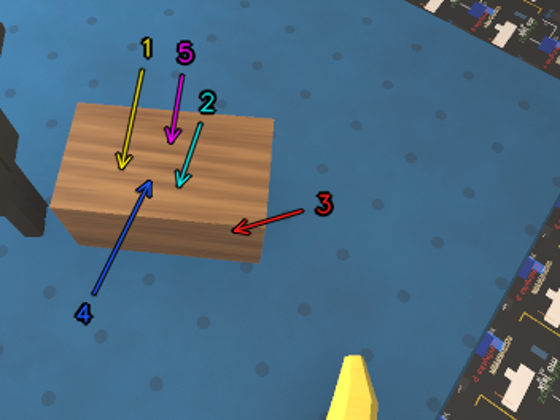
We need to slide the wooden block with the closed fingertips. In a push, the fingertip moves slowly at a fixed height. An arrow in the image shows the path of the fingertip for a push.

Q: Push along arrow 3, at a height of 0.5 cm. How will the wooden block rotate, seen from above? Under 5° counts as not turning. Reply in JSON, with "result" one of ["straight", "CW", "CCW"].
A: {"result": "CW"}
